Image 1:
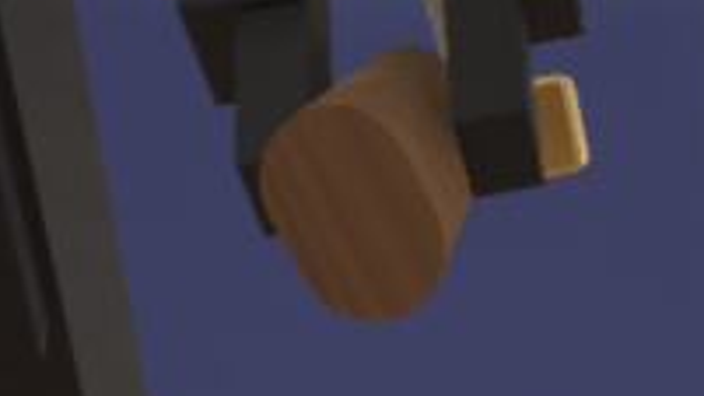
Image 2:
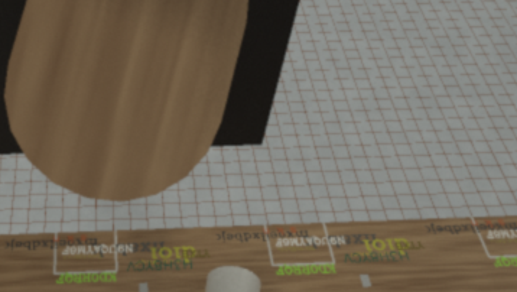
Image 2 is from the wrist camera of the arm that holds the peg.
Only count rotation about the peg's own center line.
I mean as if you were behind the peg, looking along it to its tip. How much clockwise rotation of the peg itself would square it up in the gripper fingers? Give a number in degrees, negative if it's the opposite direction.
-17
